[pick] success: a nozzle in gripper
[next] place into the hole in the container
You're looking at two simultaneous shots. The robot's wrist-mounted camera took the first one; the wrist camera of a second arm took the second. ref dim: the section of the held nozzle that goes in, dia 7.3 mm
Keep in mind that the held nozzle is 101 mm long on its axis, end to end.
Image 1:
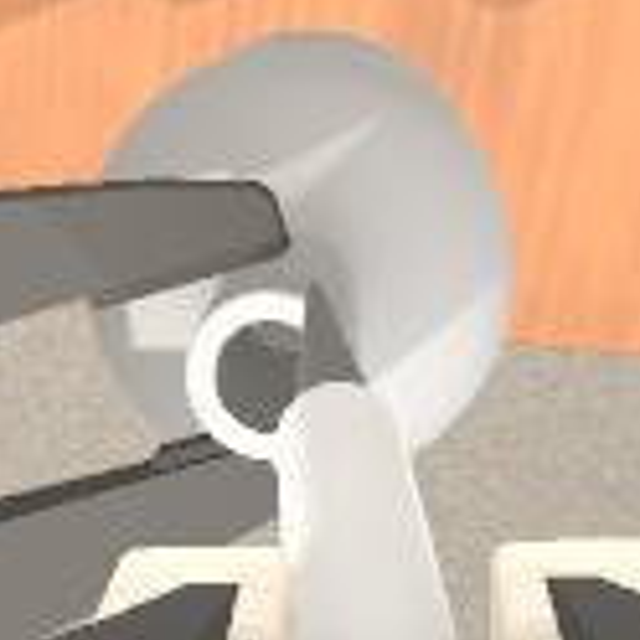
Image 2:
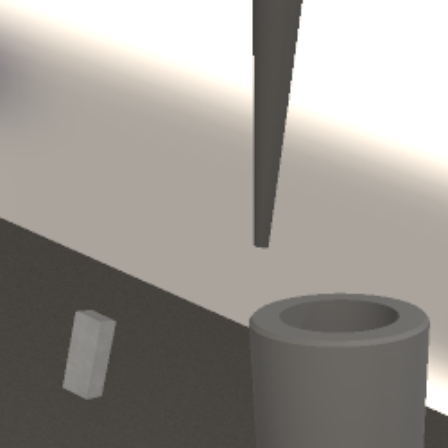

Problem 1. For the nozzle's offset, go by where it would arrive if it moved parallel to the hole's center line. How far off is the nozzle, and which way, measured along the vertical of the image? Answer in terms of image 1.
9.5 mm toward the top

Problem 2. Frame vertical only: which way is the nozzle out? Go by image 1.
Toward the top

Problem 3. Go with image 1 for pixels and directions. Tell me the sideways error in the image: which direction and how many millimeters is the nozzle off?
Right, 4.8 mm

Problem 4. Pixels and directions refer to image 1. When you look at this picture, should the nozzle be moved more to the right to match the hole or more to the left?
left

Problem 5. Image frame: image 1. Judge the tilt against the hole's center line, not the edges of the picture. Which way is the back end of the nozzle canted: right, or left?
It's canted right.

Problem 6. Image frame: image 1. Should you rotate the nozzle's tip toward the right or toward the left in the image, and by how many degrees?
Toward the right, 4°

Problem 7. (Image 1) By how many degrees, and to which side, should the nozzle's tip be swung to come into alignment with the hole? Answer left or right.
4 degrees, right

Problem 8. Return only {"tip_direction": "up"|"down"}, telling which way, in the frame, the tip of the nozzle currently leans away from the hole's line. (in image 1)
{"tip_direction": "up"}

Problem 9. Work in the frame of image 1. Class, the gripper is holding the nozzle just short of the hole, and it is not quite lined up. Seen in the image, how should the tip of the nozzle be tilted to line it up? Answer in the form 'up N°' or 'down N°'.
down 6°

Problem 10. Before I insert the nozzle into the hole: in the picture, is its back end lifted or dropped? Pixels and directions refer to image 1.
Dropped
